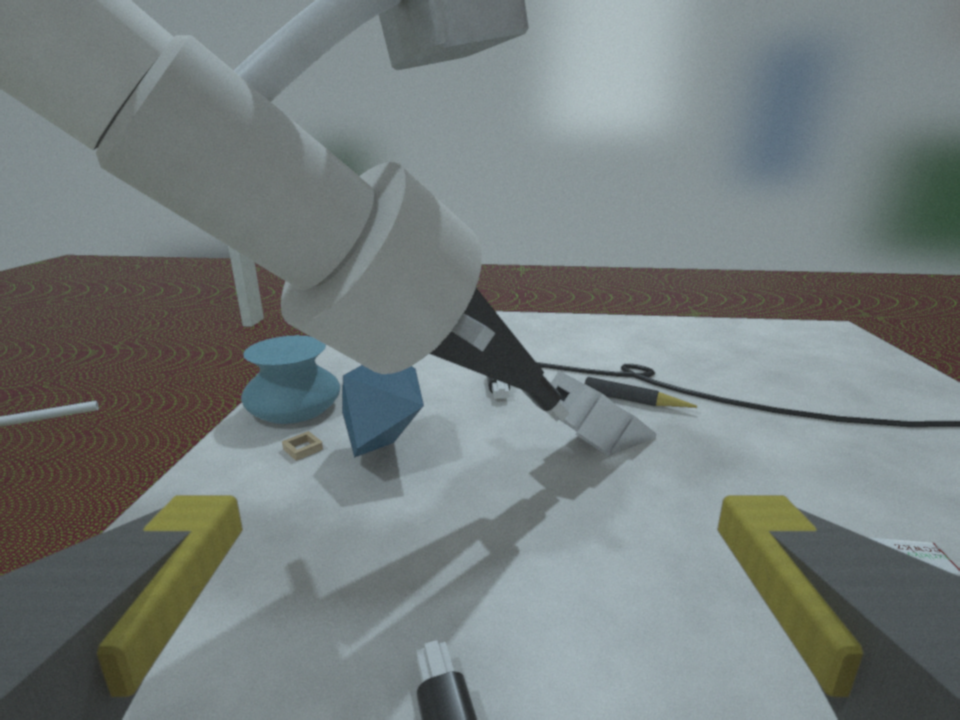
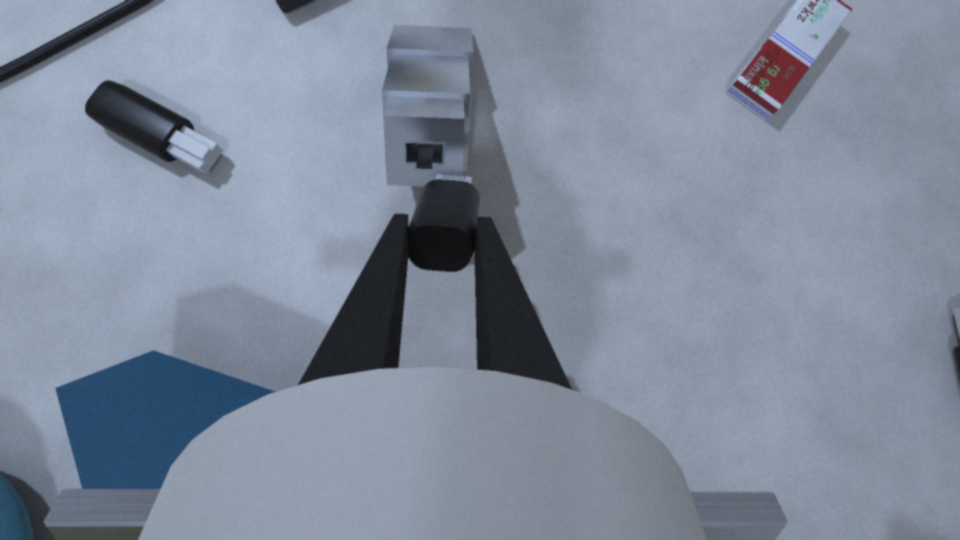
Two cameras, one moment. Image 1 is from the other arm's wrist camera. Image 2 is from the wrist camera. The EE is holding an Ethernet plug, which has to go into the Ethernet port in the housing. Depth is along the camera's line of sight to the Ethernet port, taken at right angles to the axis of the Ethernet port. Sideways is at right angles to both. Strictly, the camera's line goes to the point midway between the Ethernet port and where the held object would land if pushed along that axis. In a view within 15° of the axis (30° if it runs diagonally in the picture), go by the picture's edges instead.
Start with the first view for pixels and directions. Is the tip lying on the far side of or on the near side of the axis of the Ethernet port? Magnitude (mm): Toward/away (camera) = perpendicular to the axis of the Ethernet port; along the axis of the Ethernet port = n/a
10 mm to the near side
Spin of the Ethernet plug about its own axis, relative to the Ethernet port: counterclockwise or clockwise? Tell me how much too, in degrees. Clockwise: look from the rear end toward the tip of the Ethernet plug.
1 degree clockwise
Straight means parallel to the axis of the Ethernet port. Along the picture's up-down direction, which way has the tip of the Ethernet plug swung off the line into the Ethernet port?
Downward
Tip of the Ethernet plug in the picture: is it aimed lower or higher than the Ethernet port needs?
lower
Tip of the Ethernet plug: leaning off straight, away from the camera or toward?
Toward
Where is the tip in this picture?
[560, 413]
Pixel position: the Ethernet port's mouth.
[560, 393]
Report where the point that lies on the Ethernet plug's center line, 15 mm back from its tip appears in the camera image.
[547, 399]
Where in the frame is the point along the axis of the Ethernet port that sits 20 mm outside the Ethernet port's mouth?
[542, 380]
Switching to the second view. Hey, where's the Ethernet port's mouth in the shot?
[424, 153]
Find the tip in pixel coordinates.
[453, 184]
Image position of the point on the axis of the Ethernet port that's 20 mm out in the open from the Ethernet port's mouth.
[421, 183]
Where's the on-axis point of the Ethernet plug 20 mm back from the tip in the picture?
[448, 207]
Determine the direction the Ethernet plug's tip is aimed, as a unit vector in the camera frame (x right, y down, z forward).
[0.03, -0.46, 0.89]
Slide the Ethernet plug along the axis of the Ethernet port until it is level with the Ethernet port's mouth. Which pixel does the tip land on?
[453, 183]
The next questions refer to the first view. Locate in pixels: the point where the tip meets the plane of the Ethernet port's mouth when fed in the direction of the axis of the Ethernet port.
[561, 414]
